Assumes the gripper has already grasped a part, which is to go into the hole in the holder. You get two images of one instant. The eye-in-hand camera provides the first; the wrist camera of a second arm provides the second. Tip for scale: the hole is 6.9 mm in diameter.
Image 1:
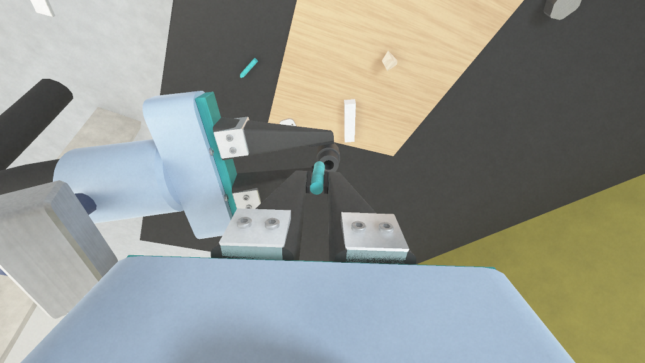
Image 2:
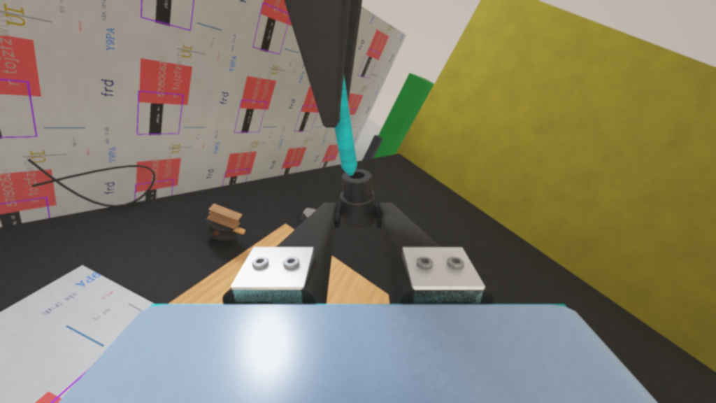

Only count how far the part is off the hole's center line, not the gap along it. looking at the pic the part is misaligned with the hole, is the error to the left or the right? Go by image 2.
to the left
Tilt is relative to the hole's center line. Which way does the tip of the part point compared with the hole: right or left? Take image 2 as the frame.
Right
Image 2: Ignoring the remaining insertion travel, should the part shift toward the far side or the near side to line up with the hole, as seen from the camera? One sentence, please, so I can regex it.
It should shift toward the far side.
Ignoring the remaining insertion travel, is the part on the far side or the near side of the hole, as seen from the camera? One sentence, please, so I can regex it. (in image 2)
It is on the near side.
